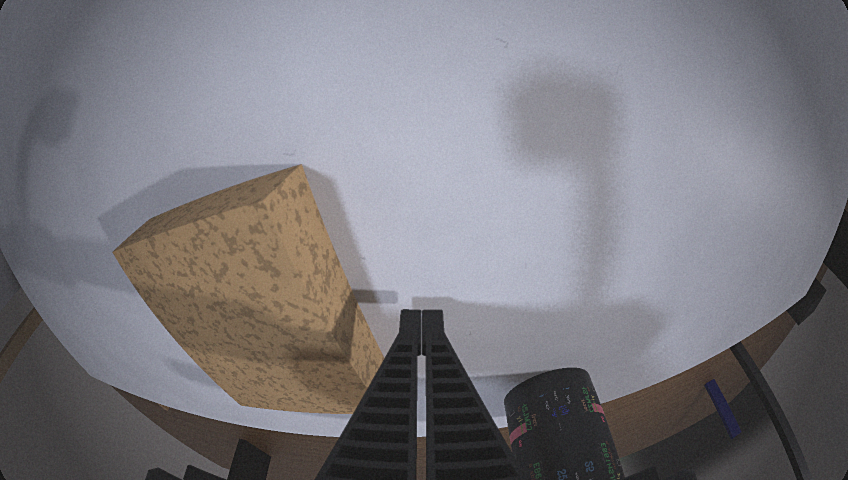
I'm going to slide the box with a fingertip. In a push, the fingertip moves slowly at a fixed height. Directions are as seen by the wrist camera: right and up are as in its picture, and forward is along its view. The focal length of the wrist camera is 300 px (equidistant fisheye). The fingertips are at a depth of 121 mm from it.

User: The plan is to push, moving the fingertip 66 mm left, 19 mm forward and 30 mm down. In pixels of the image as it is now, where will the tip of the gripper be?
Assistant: [296, 356]

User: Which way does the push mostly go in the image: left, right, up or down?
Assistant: left

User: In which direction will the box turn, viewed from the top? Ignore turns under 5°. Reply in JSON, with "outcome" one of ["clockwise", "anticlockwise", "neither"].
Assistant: {"outcome": "clockwise"}
